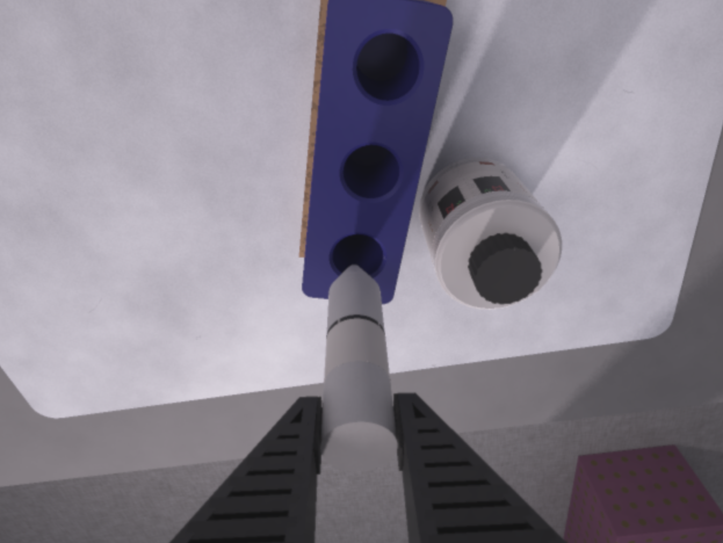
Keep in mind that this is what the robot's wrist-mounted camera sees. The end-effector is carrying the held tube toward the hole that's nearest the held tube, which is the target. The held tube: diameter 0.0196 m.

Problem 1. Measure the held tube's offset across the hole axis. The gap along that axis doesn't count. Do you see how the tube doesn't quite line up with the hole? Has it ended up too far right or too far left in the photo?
It's ended up too far left.

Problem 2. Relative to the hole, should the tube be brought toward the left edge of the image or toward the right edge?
It should be brought toward the right edge.

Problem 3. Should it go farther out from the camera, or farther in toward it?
Farther in toward the camera, 4.2 mm.
